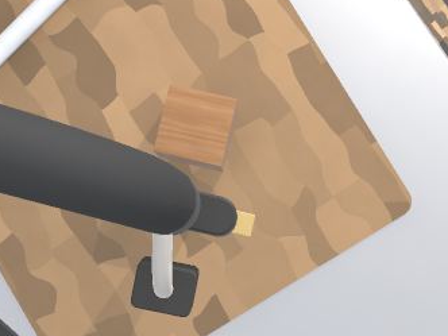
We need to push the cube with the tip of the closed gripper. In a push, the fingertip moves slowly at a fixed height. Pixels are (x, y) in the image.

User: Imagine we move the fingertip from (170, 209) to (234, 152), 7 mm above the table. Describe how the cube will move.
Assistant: It slides, and turns counterclockwise by about 35° (seen from above).
